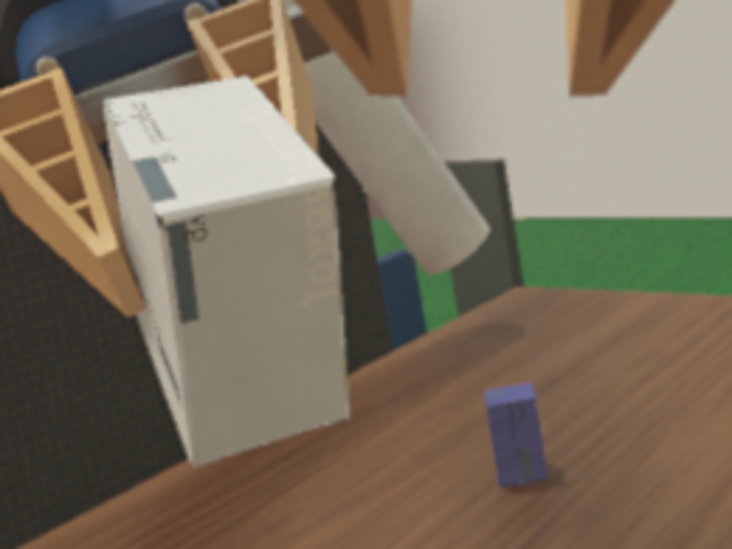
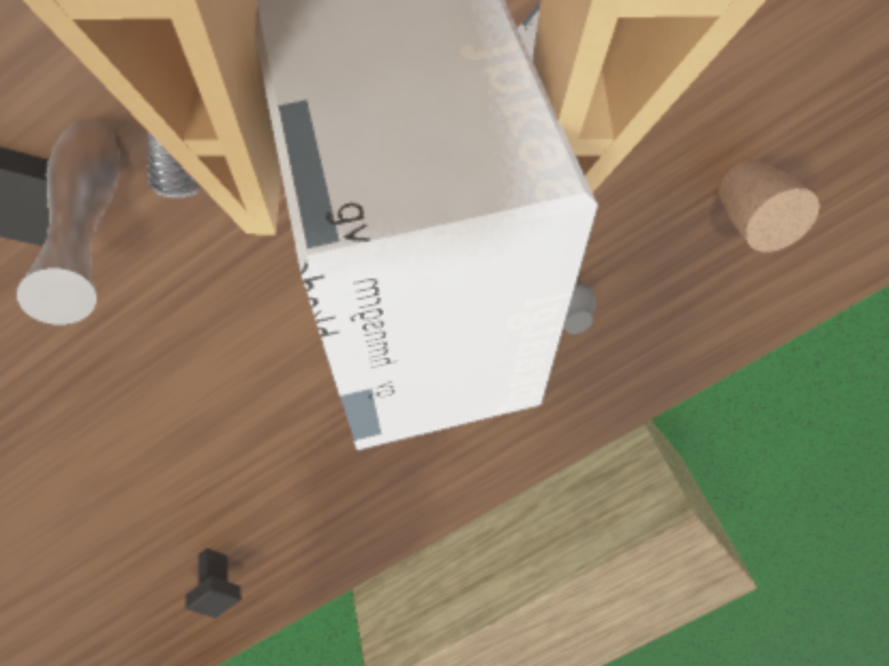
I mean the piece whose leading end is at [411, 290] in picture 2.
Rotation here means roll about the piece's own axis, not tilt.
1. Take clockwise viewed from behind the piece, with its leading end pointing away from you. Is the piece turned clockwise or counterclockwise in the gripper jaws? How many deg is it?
14° counterclockwise
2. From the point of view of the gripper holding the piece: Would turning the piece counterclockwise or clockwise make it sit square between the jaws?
clockwise
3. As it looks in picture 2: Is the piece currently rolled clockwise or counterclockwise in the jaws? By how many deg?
14° counterclockwise
